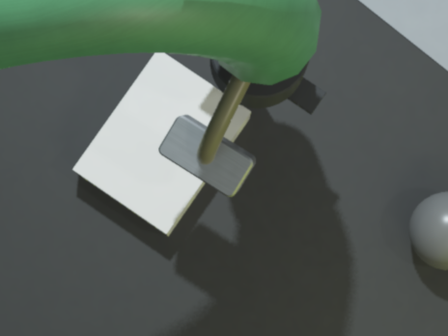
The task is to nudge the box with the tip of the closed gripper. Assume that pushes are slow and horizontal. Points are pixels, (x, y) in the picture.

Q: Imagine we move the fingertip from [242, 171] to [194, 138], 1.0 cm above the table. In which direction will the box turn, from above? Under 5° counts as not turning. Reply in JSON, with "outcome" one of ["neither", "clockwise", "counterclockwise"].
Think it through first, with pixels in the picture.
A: In the picture, it goes mostly left.
The center of mass is at [163, 143].
The push's line passes above the center of mass.
Pushing left, above the center of mass, turns it counterclockwise.
Answer: {"outcome": "counterclockwise"}
